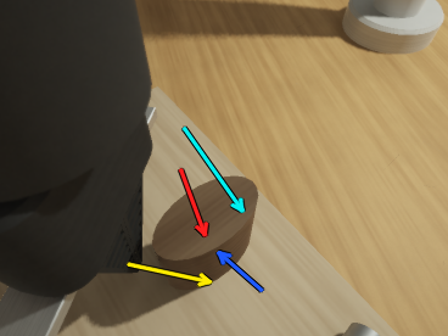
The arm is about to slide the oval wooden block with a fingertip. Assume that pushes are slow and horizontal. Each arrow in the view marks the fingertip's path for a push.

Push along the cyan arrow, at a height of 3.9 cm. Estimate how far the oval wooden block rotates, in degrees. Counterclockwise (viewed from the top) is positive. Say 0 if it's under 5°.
-41
